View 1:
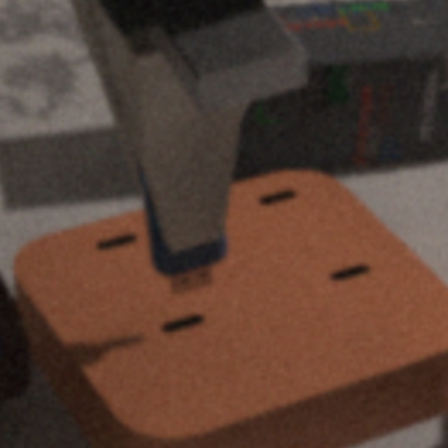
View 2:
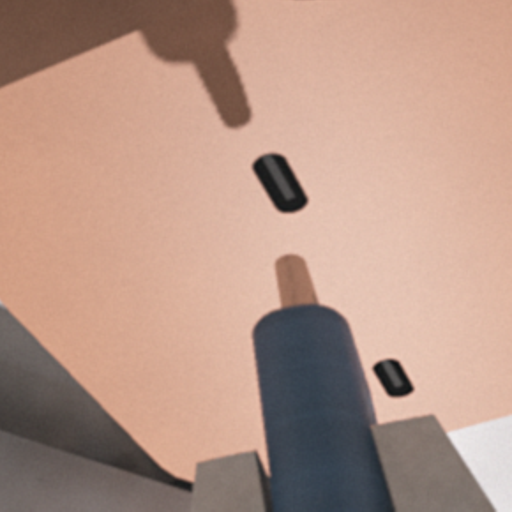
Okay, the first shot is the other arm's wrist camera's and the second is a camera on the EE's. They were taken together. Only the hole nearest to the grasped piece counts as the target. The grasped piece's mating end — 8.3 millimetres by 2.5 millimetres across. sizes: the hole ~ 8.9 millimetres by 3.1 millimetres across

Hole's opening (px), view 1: (183, 323)
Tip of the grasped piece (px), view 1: (192, 286)
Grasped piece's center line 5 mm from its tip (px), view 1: (190, 266)
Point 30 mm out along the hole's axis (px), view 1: (183, 189)
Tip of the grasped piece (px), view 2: (297, 285)
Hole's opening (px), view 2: (280, 184)
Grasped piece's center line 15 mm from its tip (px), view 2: (329, 459)
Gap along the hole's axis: 9.1 mm
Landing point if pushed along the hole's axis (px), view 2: (272, 197)
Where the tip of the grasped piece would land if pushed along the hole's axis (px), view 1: (192, 325)
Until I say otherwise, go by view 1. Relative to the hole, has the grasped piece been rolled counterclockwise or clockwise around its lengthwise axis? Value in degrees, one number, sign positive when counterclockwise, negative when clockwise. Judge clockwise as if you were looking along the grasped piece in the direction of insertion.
-7
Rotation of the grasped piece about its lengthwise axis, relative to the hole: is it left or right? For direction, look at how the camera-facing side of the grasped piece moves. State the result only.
Left
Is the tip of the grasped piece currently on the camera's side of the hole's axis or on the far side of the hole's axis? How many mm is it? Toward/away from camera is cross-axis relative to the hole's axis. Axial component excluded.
Camera's side, 0.5 mm
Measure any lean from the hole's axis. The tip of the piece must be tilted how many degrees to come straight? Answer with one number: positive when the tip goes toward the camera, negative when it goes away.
+7°
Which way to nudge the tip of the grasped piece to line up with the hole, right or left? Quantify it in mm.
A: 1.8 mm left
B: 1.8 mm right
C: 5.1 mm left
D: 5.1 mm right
A
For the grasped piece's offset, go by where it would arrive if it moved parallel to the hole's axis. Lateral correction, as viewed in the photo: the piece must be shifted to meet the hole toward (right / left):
Left
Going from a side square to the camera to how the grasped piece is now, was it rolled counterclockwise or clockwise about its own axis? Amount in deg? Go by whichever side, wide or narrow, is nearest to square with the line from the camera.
Hard to tell from this view: somewhere between 3° counterclockwise and 33° counterclockwise. A closer look or another angle would help.
